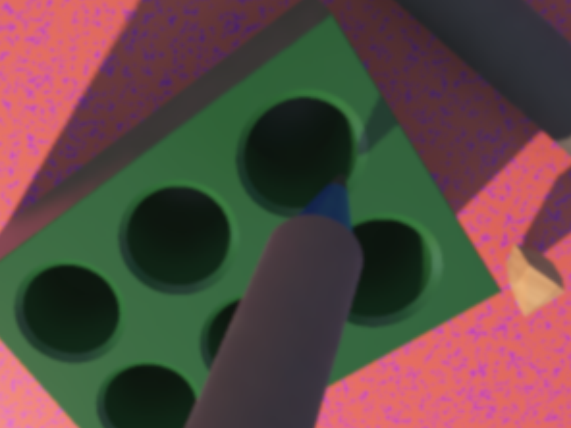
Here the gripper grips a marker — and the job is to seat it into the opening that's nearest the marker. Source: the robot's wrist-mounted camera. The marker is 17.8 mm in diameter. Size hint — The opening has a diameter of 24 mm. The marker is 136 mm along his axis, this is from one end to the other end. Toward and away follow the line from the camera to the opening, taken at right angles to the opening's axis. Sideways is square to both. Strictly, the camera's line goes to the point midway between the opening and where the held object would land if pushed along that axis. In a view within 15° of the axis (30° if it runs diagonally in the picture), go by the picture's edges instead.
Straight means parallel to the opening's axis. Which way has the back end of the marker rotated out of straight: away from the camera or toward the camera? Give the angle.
Away from the camera, 6.3°
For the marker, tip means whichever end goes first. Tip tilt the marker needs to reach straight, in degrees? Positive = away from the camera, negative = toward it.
+6.3°
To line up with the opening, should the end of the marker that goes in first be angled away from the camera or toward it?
away
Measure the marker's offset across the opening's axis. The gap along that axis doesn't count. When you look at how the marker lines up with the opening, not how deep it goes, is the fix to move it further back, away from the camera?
No
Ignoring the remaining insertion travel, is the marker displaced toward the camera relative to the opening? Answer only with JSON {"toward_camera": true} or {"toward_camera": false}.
{"toward_camera": false}
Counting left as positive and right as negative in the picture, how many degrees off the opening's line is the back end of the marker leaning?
18.2°
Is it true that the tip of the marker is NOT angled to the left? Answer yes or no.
yes
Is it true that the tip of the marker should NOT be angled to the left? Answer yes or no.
no
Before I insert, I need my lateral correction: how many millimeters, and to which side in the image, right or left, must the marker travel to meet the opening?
6.4 mm, left
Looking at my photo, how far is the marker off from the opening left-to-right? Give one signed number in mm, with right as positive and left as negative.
+6.4 mm
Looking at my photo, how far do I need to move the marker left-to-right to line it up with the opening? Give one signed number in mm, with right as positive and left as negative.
-6.4 mm
